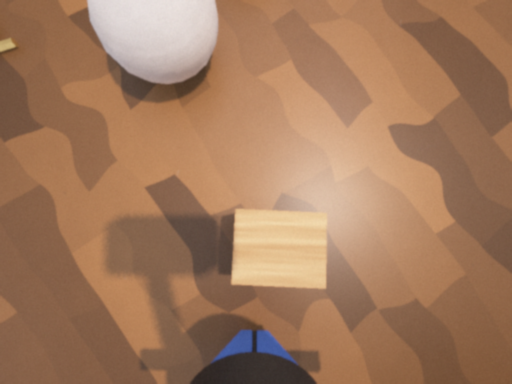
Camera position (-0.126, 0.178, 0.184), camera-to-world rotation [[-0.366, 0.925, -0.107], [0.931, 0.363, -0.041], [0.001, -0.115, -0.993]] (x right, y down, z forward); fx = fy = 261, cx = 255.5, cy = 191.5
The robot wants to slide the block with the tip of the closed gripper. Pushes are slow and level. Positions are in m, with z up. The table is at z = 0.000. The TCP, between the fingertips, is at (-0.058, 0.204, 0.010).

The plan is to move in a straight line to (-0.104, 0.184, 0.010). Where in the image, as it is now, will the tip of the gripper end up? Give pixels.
(252, 257)

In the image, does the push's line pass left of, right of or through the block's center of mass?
Left of it

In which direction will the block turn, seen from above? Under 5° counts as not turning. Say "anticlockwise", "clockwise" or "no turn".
clockwise

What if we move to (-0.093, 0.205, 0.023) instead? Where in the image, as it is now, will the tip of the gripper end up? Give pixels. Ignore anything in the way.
(278, 291)
